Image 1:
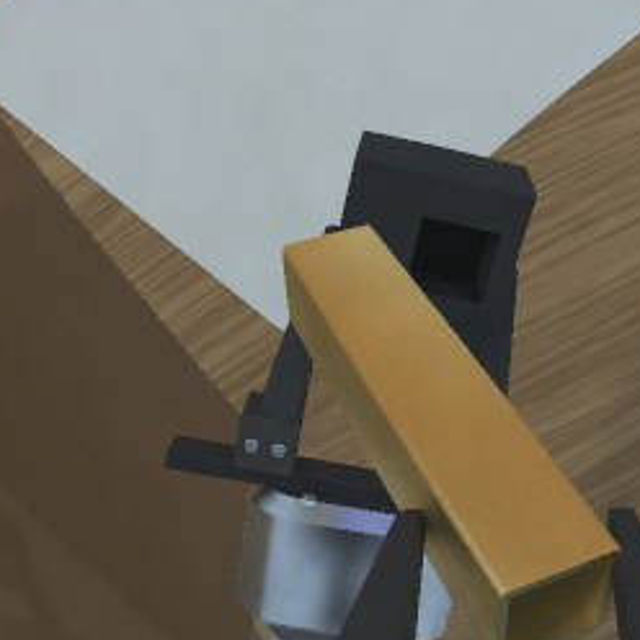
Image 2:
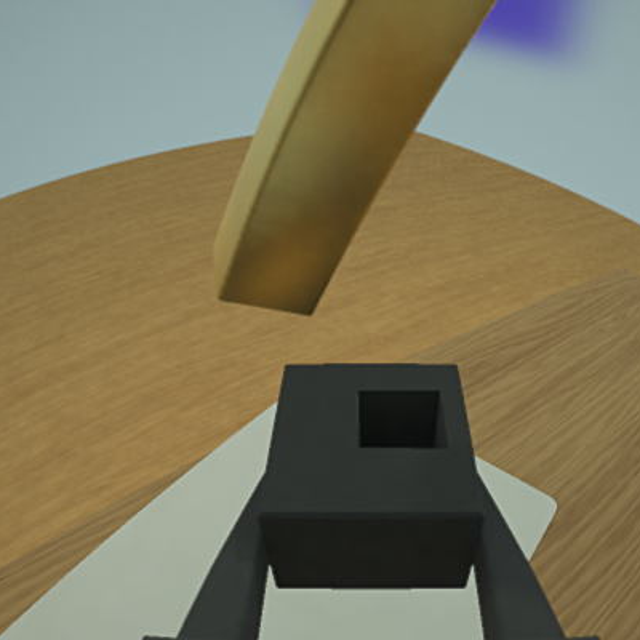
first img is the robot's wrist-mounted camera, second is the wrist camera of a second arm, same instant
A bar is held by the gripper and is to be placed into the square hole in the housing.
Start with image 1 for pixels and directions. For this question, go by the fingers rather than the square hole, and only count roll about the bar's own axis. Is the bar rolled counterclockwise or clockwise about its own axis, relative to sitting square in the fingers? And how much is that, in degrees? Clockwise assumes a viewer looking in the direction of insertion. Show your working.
Across its tip, its midline runs from (285, 285) to (373, 263)
Square in the fingers, that would run from (286, 288) to (373, 259)
So it's rolled about 5° clockwise
Answer: clockwise, 5°
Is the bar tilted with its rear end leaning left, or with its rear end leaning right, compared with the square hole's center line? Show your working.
Tip at (330, 273)
50 mm back along its center line: (424, 414)
If it were straight, that would be at (301, 385)
The difference has a component of 123.5 px right
At about 5.84 px/mm, that's 123.5 / 5.84 = 21.1 mm
Its rear end leans asin(21.1 / 50) = 25° that way, so its tip points left
Answer: right
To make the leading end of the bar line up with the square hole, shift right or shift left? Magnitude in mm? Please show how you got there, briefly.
Tip at (330, 273), square hole at (452, 261)
Gap along the axis ≈ 34.9 mm
Pushed straight in, it lands at (343, 222)
Its miss has a component of 111.9 px left
Scale that way ≈ 3.97 px/mm
Offset = 111.9 / 3.97 = 28.2 mm
Answer: right, 28.2 mm
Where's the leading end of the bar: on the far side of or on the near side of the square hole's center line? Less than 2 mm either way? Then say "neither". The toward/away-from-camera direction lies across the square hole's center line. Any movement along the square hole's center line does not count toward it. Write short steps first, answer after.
Image 1: tip at (330, 273), square hole at (452, 261)
Image 2: tip at (261, 277), square hole at (401, 417)
Let g be the gap along the axis, d the offset away from image 1's camera, and s the offset to the right in image 1
s ≈ -28.2 mm
In image 1 it looks 0.5 mm out along the axis: 0.36 g + 0.92 d + 0.16 s = 0.5
In image 2 it looks 27.5 mm out along the axis: 0.75 g - 0.65 d + 0.14 s = 27.5
Solving: g = 34.8 mm, d = -8.2 mm
Answer: near side
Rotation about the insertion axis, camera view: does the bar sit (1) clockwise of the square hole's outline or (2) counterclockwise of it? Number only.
2
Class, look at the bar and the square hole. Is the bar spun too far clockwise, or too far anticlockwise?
anticlockwise
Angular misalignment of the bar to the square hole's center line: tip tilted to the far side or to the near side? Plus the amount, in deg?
near side, 9°
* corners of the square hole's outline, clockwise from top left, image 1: (422, 216), (501, 234), (480, 304), (404, 288)
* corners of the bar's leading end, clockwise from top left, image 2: (213, 241), (300, 258), (314, 317), (215, 300)
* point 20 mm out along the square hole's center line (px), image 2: (404, 346)
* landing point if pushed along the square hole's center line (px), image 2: (279, 406)
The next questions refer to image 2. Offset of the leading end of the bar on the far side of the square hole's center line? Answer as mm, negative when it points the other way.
6.6
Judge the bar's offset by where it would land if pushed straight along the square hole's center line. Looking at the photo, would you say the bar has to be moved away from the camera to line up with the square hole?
No
